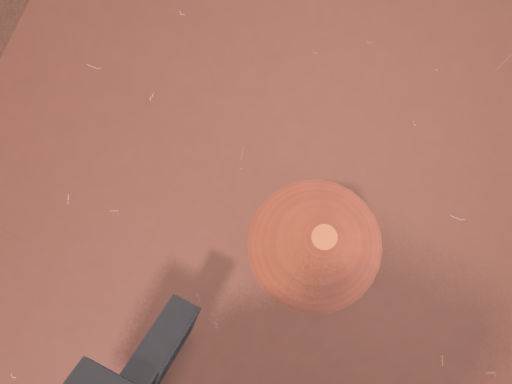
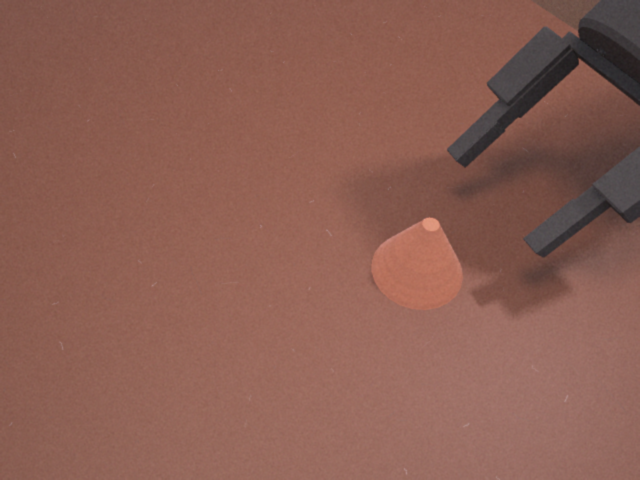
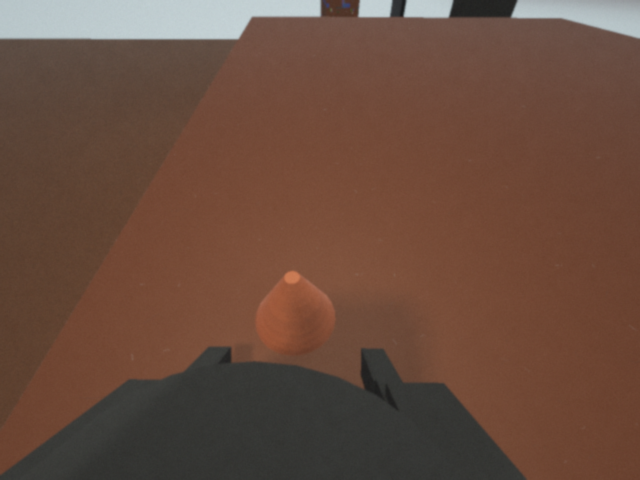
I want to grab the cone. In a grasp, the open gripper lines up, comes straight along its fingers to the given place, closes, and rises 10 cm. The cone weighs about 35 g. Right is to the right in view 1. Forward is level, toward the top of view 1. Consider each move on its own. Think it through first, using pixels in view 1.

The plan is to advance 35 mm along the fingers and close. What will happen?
Open fingertips: (232, 258) and (379, 334)
Their height above the table: 12 mm
Way in: clear.
The fingers overlap it by 3 mm from their tips.
They only catch its edge, so the first finger pushes it aside.
Answer: A finger catches its edge, and pushes it aside.

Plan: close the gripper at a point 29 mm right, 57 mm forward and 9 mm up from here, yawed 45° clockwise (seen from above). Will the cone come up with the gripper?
Open fingertips: (331, 106) and (392, 279)
Their height above the table: 46 mm
Way in: clear.
Between the pads: nothing. They close 4 mm to the side of it.
Answer: No.
